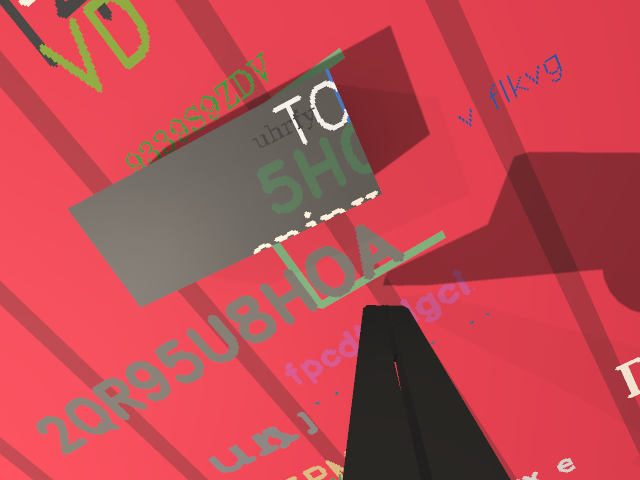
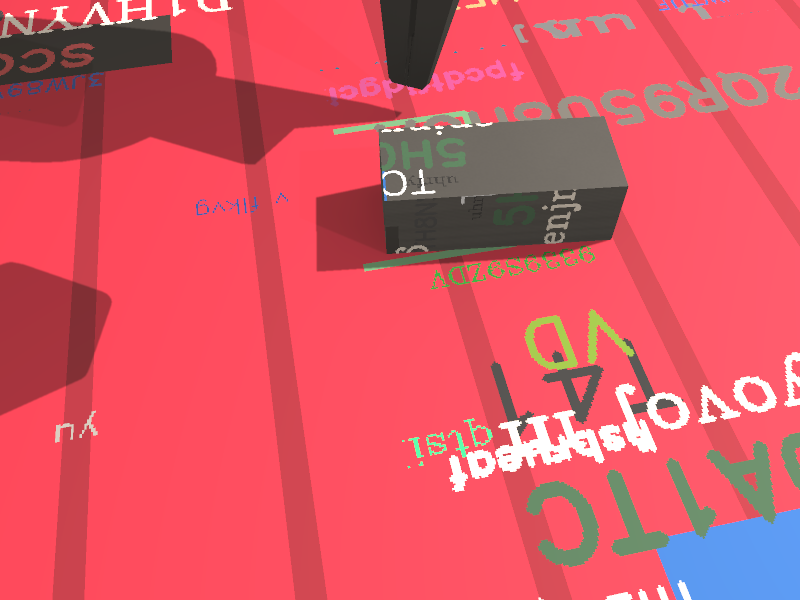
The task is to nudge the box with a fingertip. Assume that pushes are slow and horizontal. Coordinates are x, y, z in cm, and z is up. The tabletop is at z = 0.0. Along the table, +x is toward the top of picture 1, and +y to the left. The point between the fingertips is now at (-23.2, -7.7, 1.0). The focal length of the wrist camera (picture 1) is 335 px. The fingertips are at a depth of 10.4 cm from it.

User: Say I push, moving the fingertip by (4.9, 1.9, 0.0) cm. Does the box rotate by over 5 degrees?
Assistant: Yes

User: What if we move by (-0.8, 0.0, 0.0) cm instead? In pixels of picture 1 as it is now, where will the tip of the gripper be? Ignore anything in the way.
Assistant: (382, 331)
